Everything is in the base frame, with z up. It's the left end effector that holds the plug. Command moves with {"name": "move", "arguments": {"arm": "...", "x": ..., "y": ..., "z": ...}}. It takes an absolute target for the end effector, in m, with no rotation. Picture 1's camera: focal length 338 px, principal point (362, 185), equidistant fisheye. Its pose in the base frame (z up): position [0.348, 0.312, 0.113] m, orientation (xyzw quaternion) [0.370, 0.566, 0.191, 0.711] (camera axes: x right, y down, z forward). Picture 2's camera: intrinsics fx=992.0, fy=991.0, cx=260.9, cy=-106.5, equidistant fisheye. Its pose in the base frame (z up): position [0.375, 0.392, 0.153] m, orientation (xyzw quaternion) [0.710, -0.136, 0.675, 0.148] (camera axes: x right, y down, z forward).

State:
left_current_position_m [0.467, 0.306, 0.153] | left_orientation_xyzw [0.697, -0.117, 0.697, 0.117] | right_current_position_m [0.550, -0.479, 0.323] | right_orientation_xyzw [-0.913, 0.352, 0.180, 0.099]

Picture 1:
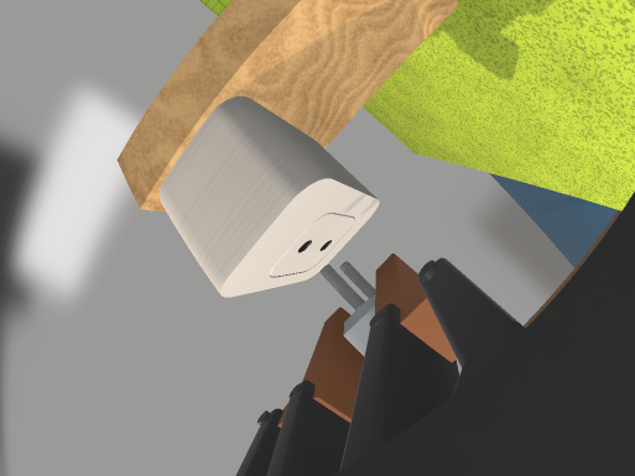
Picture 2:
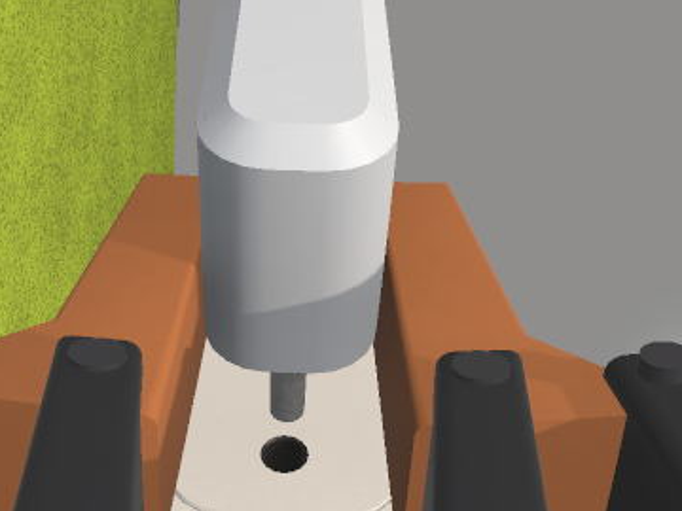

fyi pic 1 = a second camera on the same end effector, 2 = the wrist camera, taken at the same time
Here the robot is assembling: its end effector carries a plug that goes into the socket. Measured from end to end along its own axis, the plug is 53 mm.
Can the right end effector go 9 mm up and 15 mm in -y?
{"name": "move", "arguments": {"arm": "right", "x": 0.550, "y": -0.494, "z": 0.332}}
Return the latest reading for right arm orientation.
[-0.913, 0.352, 0.180, 0.099]
